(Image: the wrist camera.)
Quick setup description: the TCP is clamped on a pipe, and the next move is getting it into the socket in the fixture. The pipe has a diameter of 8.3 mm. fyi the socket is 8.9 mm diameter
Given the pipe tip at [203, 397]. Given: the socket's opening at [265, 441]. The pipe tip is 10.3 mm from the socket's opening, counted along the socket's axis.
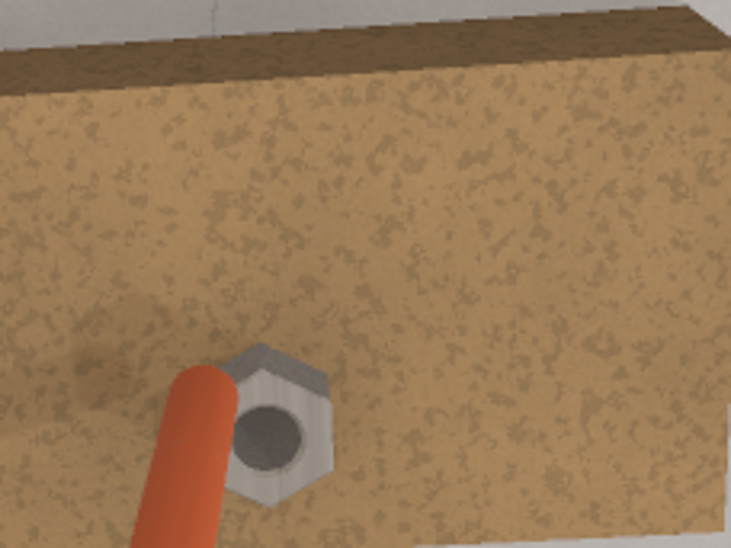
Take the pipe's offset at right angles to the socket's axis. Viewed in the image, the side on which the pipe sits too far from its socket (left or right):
Left
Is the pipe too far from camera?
No
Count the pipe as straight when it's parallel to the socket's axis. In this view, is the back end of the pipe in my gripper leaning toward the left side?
Yes
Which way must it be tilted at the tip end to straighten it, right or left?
left
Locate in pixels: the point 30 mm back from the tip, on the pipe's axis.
[179, 512]
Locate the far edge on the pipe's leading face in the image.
[205, 429]
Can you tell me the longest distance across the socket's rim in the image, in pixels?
71 px
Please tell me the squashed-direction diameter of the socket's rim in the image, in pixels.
64 px
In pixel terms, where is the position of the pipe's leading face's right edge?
[238, 397]
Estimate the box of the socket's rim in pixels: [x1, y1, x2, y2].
[230, 408, 301, 472]
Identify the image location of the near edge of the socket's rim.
[264, 408]
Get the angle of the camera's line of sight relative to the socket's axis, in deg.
25°
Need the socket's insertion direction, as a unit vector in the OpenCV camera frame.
[0.04, -0.35, 0.94]
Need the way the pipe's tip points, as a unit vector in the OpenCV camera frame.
[0.12, -0.34, 0.93]
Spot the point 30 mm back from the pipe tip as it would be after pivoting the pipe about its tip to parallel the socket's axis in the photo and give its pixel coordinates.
[203, 513]
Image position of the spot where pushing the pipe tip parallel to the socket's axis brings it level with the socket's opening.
[203, 364]
